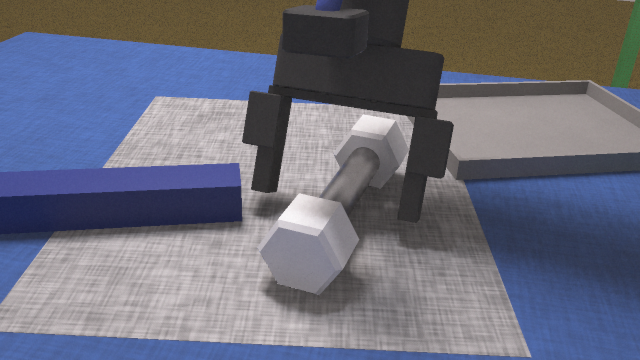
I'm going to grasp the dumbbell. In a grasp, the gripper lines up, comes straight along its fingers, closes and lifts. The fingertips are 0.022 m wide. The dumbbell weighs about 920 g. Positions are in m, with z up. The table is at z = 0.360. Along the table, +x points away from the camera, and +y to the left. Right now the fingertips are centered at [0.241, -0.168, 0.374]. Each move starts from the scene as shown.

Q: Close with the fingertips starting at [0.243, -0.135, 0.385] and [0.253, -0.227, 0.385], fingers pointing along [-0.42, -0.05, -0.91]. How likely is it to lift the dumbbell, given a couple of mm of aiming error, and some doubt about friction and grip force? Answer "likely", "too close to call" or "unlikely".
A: unlikely

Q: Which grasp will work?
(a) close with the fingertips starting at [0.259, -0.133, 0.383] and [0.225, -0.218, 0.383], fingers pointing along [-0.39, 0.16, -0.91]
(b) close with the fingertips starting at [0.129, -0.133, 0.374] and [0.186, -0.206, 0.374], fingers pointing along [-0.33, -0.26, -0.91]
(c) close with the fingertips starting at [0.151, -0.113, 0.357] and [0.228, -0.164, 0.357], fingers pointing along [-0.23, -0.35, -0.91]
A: (a)

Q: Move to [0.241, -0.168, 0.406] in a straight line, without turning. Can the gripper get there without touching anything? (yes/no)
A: yes

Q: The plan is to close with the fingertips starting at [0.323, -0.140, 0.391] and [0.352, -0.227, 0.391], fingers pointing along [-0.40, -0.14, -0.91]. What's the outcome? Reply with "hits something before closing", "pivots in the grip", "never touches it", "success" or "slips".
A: slips

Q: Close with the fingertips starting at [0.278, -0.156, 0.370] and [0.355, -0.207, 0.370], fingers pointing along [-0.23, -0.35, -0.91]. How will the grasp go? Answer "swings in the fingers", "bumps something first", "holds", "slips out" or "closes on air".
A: swings in the fingers

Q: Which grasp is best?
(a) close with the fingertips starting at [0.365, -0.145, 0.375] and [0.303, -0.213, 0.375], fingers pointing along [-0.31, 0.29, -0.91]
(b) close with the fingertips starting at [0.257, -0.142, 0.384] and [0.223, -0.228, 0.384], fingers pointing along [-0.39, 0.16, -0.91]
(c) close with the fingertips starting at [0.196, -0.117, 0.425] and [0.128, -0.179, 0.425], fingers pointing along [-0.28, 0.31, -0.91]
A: (b)
